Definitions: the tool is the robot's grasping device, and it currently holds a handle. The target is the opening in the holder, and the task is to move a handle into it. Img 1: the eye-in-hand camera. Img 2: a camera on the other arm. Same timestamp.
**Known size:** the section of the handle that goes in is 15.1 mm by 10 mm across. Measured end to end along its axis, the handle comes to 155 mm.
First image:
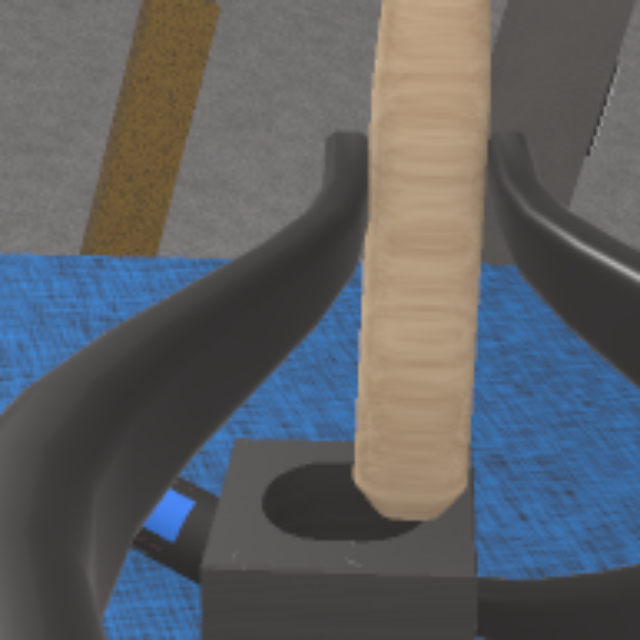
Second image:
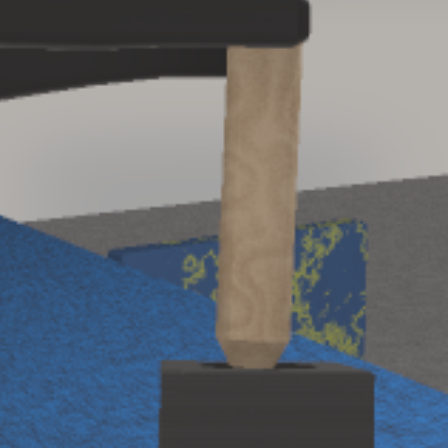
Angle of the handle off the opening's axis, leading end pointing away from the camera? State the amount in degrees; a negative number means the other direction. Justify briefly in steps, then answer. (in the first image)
If it were straight, the handle would be seen about 57° from end-on
It's seen about 59° from end-on
Its rear end leans 59 - 57 = 2° away from the camera, so its leading end points toward the camera
Answer: -2

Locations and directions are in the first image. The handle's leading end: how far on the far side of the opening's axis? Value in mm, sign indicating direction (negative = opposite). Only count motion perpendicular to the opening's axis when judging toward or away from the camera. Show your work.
The first image: leading end at (409, 506), opening at (346, 500)
The second image: leading end at (251, 365), opening at (257, 365)
Let g be the gap along the axis, d the offset away from the first image's camera, and s the offset to the right in the first image
s ≈ 8.4 mm
In the first image it looks -0.9 mm out along the axis: 0.84 g + 0.54 d - 0.01 s = -0.9
In the second image it looks -0.9 mm across the axis (right is positive): 0.99 d + 0.13 s = -0.9
Solving: g = 0.3 mm, d = -2.0 mm
Answer: -2.0

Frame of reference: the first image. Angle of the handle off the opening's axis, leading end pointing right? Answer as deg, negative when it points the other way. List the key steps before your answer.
Leading end at (409, 506)
50 mm back along its center line: (428, 143)
If it were straight, that would be at (413, 146)
The difference has a component of 16.1 px right
At about 7.85 px/mm, that's 16.1 / 7.85 = 2.1 mm
Its rear end leans asin(2.1 / 50) = 2° that way, so its leading end points left
Answer: -2

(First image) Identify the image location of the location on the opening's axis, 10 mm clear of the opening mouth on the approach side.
(346, 431)

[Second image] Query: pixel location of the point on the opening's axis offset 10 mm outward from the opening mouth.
(258, 299)

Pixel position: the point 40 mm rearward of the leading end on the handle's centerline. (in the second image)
(262, 87)

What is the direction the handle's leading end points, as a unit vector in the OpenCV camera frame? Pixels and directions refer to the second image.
[-0.04, 1.00, 0.03]

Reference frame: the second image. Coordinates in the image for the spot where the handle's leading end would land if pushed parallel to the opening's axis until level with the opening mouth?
(251, 368)

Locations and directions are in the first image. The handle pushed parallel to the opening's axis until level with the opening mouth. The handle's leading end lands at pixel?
(409, 509)
